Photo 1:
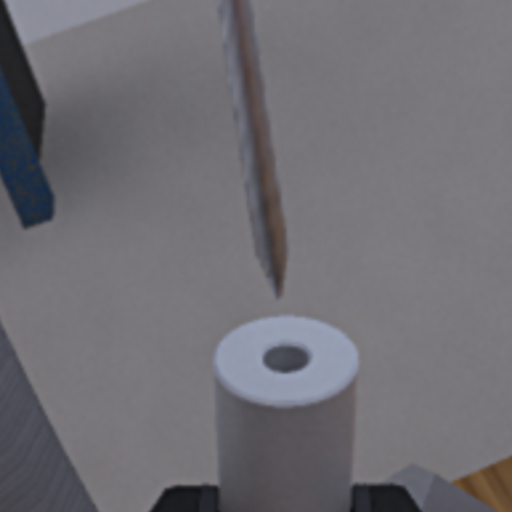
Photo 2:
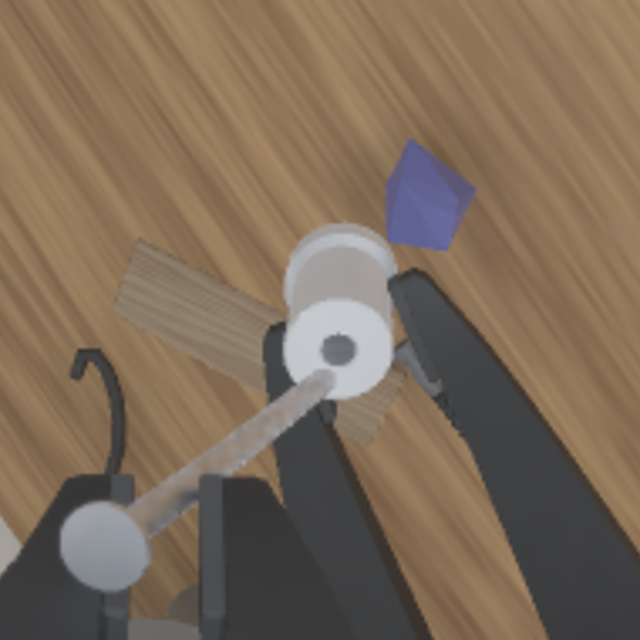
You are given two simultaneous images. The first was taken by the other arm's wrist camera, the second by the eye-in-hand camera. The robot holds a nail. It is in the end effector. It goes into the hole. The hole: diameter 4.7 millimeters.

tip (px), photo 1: (279, 298)
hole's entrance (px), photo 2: (338, 351)
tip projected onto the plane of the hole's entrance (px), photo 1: (279, 356)
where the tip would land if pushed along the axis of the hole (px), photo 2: (333, 353)

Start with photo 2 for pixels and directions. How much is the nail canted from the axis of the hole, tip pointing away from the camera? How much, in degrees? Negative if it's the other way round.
10
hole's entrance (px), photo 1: (285, 356)
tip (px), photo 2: (332, 373)
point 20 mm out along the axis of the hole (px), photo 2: (334, 410)
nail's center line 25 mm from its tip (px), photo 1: (241, 46)
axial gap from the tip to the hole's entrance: 7.2 mm
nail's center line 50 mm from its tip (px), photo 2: (199, 477)
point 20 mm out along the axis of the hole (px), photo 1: (285, 183)
